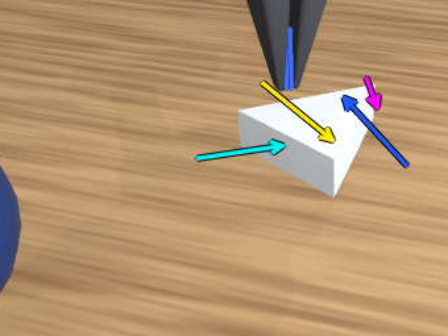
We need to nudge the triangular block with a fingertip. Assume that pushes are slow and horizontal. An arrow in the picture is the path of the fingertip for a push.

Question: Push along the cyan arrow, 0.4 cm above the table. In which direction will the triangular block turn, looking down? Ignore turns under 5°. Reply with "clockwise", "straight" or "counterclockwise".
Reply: clockwise
